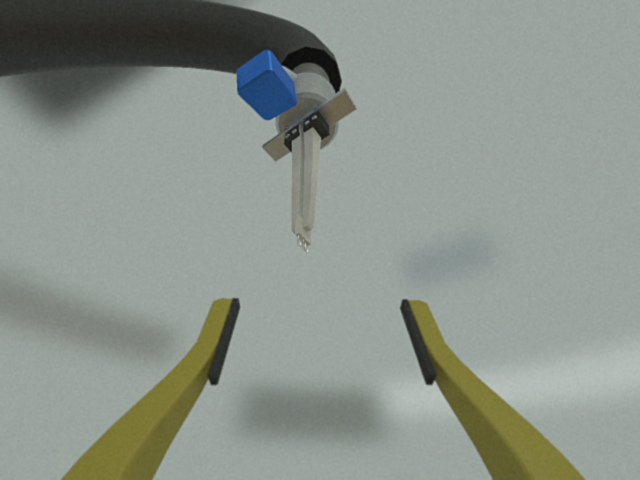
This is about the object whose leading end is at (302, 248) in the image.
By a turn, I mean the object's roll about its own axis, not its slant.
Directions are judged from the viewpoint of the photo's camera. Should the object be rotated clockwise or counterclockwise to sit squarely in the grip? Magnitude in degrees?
counterclockwise, 5 degrees
